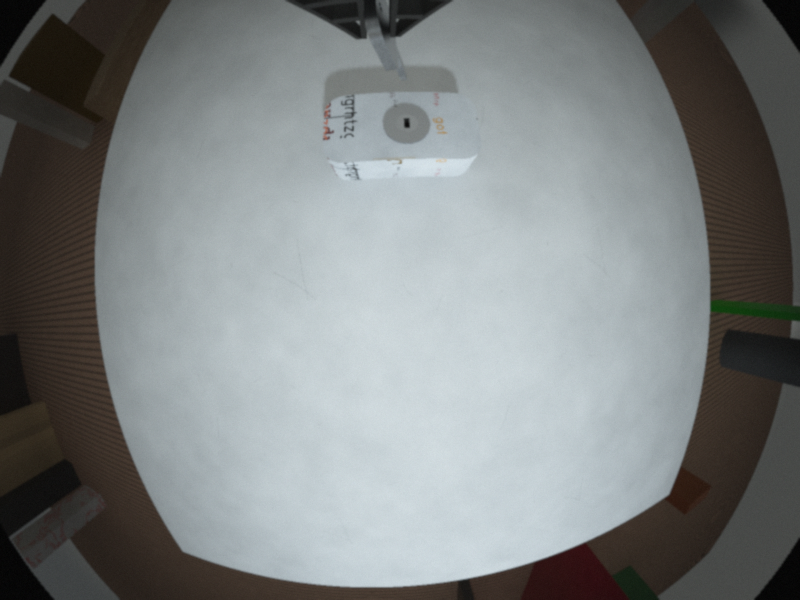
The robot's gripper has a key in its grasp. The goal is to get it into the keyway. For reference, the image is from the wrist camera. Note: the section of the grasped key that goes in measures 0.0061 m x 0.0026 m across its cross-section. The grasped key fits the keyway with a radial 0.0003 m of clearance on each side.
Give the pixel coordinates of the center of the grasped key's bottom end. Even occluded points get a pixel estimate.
(404, 78)
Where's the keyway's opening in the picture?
(406, 123)
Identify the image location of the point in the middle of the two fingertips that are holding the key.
(378, 31)
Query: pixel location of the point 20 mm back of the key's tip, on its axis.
(394, 53)
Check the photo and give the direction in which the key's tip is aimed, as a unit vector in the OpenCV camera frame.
[0.18, -0.21, 0.96]
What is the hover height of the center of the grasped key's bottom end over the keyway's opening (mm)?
42.8
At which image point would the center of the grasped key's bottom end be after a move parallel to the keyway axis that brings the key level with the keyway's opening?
(400, 126)
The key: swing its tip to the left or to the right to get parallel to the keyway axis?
left
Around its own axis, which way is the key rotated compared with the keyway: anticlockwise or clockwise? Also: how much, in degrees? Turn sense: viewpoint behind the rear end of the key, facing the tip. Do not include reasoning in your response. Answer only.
1° anticlockwise
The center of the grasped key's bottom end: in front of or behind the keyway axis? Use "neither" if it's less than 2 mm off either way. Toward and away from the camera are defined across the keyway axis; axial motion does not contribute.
in front
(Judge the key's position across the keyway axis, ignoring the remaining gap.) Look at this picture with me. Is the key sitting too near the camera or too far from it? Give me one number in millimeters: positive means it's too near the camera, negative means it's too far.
+2.9 mm
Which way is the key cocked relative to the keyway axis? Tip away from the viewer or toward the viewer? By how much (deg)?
11° away
